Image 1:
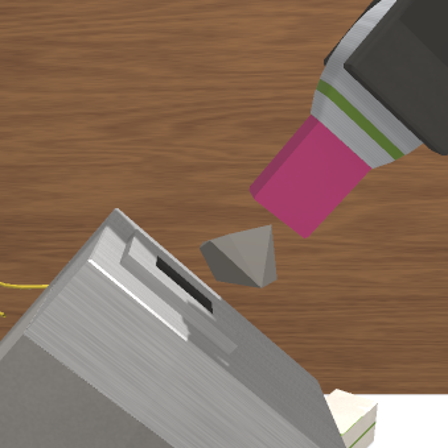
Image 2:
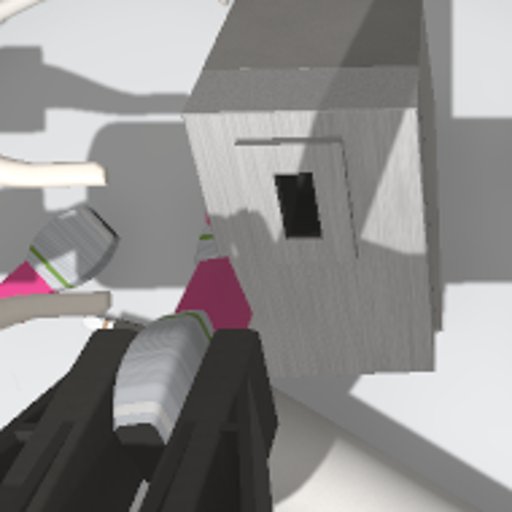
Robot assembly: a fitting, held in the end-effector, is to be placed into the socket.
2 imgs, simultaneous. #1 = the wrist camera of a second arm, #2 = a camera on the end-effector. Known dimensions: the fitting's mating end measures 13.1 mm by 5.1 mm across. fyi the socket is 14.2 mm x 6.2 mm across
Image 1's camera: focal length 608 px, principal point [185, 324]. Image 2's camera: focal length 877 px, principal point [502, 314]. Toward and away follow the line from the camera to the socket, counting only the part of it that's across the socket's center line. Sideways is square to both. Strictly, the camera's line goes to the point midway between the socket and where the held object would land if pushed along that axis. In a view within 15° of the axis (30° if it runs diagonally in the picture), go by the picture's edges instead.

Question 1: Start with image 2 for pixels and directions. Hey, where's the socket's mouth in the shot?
[298, 206]

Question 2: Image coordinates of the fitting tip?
[227, 286]

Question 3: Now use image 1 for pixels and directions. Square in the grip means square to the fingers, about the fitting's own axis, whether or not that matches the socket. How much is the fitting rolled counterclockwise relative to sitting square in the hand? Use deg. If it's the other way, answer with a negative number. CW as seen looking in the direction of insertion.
10

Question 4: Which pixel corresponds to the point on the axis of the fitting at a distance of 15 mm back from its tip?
[335, 148]

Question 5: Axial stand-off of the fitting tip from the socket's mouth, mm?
24 mm

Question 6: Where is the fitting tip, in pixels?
[276, 214]

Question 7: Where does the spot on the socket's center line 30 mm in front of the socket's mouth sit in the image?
[288, 175]

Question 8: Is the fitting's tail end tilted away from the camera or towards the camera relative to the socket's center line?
Towards

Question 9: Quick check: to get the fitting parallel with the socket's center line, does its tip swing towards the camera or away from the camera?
Towards

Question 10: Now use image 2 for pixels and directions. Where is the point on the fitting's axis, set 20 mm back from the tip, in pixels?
[196, 357]

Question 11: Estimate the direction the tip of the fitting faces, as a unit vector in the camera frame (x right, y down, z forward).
[0.00, -0.60, 0.80]

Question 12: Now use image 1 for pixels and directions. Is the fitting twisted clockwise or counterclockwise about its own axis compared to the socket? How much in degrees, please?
10° counterclockwise

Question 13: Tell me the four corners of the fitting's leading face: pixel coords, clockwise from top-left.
[249, 190], [297, 228], [304, 238], [254, 199]

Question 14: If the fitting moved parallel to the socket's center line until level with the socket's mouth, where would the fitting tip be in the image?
[189, 305]

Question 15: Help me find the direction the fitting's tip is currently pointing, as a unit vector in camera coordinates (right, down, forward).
[-0.62, 0.70, 0.35]

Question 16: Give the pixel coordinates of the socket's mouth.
[184, 284]

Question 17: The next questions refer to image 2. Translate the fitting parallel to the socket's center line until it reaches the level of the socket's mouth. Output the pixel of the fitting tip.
[249, 213]

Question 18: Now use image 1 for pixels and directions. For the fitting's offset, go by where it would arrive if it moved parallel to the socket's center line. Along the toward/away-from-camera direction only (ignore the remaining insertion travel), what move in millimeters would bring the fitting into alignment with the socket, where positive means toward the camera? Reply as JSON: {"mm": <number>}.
{"mm": -10}

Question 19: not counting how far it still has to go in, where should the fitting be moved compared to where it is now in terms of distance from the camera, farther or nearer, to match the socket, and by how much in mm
farther, 10 mm

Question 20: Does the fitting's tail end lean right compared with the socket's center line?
No

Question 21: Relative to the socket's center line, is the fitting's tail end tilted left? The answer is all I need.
Yes

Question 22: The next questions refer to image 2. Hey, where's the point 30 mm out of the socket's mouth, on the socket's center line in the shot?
[277, 302]

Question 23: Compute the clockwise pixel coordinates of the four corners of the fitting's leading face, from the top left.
[201, 260], [227, 256], [252, 311], [227, 315]
